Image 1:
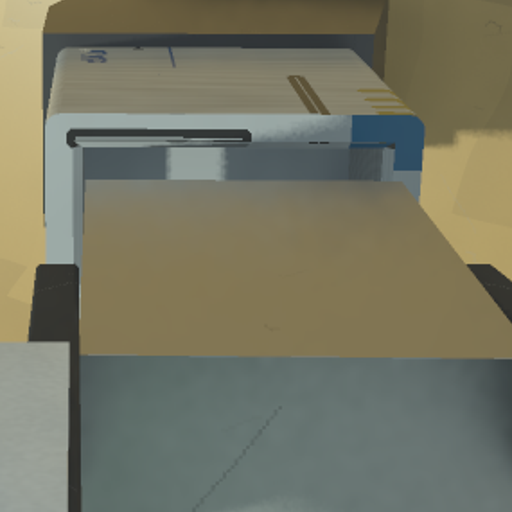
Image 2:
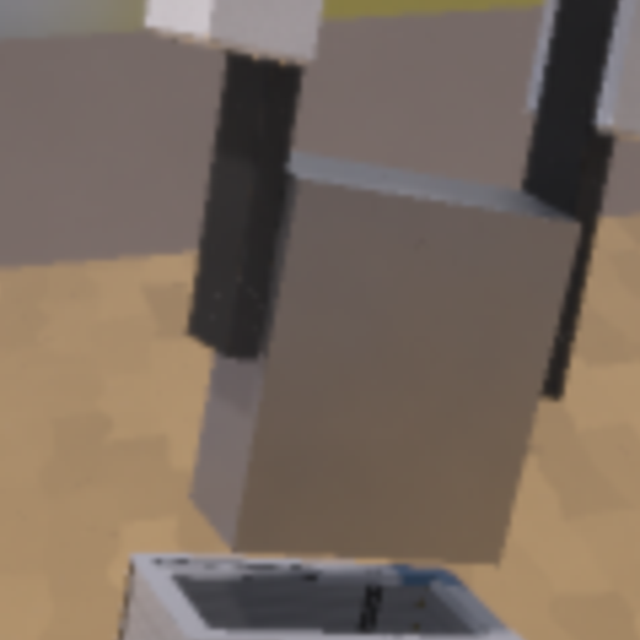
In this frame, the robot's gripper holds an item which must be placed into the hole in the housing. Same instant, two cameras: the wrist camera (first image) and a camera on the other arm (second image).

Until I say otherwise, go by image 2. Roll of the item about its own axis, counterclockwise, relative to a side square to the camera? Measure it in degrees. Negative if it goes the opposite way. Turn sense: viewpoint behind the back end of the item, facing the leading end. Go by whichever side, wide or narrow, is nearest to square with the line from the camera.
26

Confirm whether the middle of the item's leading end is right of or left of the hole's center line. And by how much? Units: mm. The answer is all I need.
Right, 0.3 mm
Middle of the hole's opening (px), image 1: (231, 219)
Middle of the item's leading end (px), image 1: (240, 249)
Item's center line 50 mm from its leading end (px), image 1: (291, 419)
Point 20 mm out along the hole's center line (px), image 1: (245, 267)
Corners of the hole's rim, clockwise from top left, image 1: (82, 149), (385, 151), (376, 287), (82, 285)
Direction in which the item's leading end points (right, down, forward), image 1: [0.02, -0.26, 0.97]
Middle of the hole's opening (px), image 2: (330, 601)
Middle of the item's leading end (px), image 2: (345, 532)
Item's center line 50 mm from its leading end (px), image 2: (408, 229)
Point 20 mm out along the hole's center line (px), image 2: (353, 487)
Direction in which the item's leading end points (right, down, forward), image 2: [-0.23, 0.90, 0.38]
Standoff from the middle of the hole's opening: 12.3 mm
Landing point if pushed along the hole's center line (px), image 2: (331, 601)
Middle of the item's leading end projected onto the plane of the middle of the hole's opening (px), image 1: (231, 221)
